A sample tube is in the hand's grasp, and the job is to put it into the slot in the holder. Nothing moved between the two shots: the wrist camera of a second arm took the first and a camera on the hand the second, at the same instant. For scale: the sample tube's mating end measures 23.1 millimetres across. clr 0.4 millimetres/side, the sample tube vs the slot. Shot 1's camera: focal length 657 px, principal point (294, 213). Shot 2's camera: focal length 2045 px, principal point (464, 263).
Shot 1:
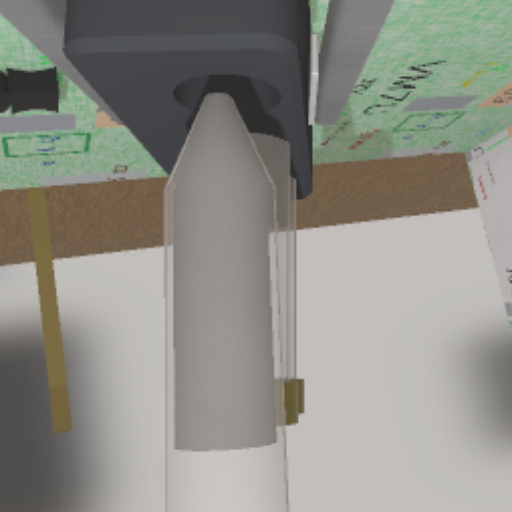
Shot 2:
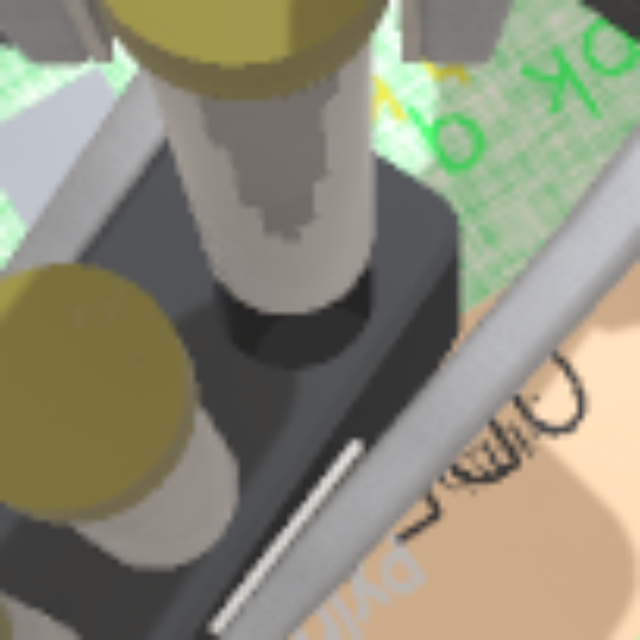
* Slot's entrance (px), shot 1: (227, 97)
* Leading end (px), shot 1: (218, 98)
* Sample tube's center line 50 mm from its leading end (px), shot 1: (223, 331)
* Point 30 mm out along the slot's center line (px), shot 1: (224, 229)
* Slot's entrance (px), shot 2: (294, 290)
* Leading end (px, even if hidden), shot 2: (294, 267)
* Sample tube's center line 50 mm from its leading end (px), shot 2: (278, 172)
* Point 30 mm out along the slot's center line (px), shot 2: (275, 234)
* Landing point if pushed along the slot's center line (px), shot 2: (294, 270)
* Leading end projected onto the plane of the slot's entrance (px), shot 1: (218, 92)
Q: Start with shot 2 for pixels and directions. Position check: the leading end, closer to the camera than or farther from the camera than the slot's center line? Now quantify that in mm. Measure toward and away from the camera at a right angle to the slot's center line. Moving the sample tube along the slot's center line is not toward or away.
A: Farther, 2.9 mm
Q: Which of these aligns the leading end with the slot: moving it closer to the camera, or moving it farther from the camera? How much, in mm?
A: Closer, 2.9 mm
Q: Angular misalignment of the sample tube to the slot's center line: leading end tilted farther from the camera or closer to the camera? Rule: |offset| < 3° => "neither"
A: neither
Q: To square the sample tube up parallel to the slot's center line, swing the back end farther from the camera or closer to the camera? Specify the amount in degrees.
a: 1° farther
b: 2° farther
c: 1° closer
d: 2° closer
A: b
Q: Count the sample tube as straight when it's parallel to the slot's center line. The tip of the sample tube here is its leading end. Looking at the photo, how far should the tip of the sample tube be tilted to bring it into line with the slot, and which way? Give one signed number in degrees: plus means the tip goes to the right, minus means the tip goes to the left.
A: 2°
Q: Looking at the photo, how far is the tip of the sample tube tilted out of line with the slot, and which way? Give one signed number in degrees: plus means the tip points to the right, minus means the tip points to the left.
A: -2°
